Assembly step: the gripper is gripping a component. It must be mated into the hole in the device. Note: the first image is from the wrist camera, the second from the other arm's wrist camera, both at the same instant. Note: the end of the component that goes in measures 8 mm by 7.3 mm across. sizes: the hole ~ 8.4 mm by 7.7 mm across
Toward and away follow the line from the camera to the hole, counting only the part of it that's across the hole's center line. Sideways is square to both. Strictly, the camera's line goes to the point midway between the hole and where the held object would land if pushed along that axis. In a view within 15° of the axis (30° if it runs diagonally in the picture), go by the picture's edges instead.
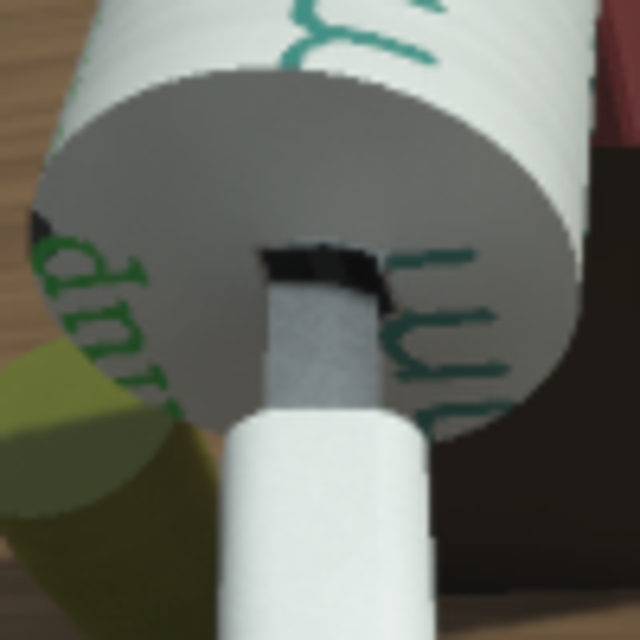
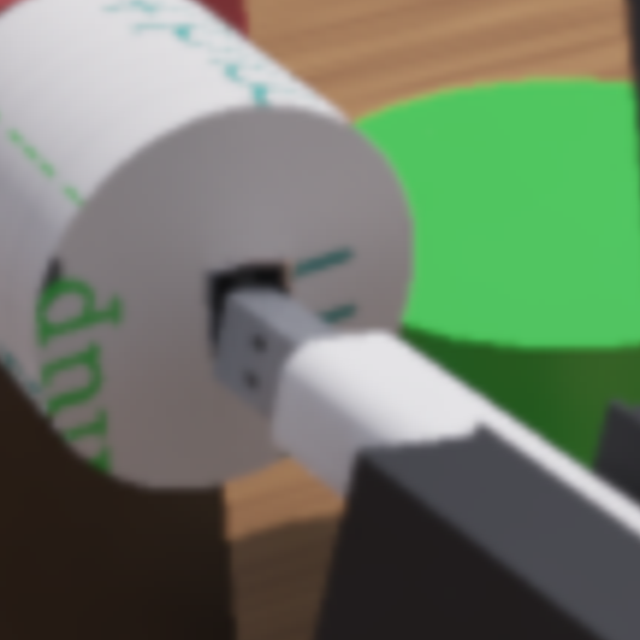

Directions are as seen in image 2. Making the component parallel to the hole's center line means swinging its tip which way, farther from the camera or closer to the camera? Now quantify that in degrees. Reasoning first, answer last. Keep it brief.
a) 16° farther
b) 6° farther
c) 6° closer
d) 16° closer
Tip at (251, 329)
10 mm back along its center line: (318, 380)
If it were straight, that would be at (304, 381)
The difference has a component of 9.7 px farther from the camera
At about 8.93 px/mm, that's 9.7 / 8.93 = 1.1 mm
Its tail end leans asin(1.1 / 10) = 6° that way, so its tip points closer to the camera
=> b
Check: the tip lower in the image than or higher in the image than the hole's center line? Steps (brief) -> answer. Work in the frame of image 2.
Tip at (251, 329), hole at (250, 303)
Gap along the axis ≈ 1.6 mm
Pushed straight in, it lands at (242, 321)
Its miss has a component of 19.0 px down in the image
Scale that way ≈ 11.22 px/mm
Offset = 19.0 / 11.22 = 1.7 mm
=> Lower
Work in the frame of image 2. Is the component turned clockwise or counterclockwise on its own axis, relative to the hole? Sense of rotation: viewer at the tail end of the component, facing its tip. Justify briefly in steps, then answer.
Across its tip, its midline runs from (242, 370) to (259, 288)
Matched to the hole, that would run from (252, 367) to (249, 291)
So it's rolled about 16° clockwise
=> Clockwise
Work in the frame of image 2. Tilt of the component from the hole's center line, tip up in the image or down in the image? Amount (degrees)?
5° down
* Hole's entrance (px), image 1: (331, 287)
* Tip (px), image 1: (321, 321)
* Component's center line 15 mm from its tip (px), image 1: (324, 494)
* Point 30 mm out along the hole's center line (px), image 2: (424, 467)
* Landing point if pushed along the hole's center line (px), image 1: (324, 305)
